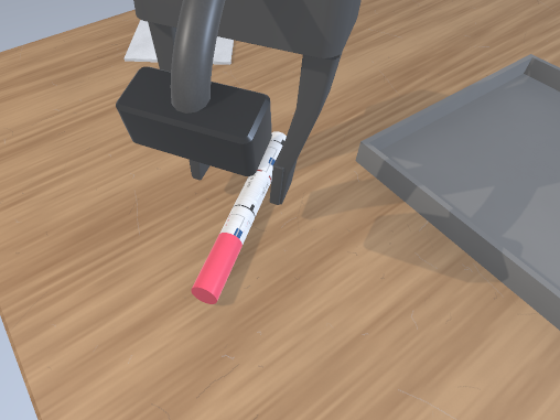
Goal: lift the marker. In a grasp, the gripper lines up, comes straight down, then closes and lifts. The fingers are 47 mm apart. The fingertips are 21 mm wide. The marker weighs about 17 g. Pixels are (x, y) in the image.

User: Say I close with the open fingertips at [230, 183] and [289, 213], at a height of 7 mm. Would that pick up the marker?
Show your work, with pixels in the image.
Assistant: Way in: clear.
The fingers overlap it by 9 mm from their tips.
Width at the pads: 19 mm
Once gripped, the pads press on it head-on.
Weight: about 17 g
Center of mass: [246, 206], 12 mm horizontally from the middle of where it's gripped
The pads can hold that.
Answer: Yes
